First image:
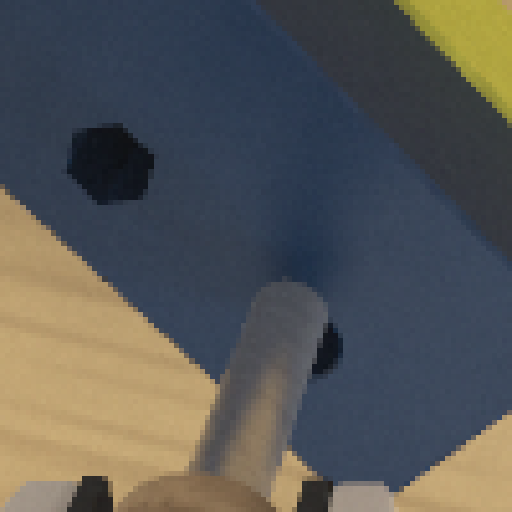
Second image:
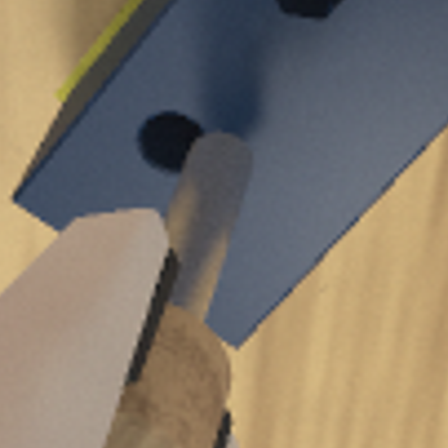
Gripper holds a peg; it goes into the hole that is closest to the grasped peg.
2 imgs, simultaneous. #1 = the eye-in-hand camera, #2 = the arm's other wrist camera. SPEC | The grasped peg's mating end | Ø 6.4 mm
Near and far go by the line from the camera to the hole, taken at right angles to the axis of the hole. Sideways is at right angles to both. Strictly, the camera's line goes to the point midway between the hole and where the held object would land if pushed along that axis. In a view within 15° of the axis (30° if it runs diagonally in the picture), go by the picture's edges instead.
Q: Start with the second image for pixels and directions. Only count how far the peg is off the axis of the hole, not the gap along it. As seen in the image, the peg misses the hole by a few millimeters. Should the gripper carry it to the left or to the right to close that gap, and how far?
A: To the left, 5.0 mm

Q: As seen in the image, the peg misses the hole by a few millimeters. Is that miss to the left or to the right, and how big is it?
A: To the right, 5.0 mm

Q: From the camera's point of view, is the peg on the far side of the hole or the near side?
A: The near side

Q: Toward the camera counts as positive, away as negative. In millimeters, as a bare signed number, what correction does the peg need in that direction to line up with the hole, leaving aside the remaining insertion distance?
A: -3.0
